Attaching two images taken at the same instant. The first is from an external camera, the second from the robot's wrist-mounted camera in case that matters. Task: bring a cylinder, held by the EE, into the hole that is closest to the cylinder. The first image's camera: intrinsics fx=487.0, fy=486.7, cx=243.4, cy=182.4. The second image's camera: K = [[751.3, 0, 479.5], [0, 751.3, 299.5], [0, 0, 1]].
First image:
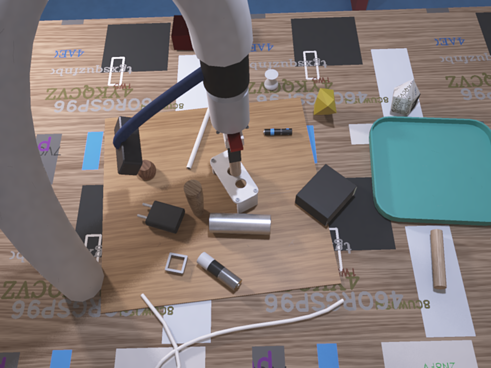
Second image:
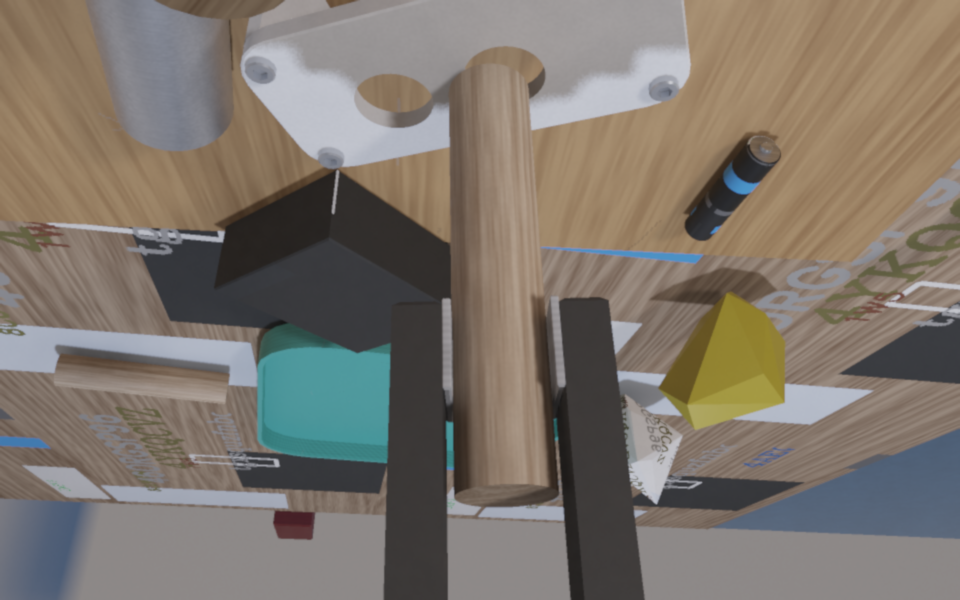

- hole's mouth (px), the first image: (232, 170)
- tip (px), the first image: (235, 171)
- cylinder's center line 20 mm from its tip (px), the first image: (235, 164)
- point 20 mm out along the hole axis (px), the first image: (232, 163)
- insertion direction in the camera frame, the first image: [0.02, 0.48, 0.88]
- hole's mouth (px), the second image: (504, 77)
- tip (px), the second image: (488, 92)
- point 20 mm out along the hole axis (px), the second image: (505, 159)
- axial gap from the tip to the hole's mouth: 0.4 mm
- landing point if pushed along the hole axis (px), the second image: (488, 91)
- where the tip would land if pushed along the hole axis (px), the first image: (235, 172)
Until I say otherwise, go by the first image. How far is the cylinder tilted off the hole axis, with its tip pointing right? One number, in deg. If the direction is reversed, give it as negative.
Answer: 0
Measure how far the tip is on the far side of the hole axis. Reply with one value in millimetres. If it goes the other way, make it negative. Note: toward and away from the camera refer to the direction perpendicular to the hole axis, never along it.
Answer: -2.6
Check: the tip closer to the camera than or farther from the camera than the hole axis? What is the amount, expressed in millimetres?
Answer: closer, 2.6 mm
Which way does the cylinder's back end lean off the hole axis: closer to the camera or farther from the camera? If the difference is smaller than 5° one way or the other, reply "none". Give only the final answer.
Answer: none
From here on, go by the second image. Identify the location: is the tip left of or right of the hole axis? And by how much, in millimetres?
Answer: left, 3.1 mm
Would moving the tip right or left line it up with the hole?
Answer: right
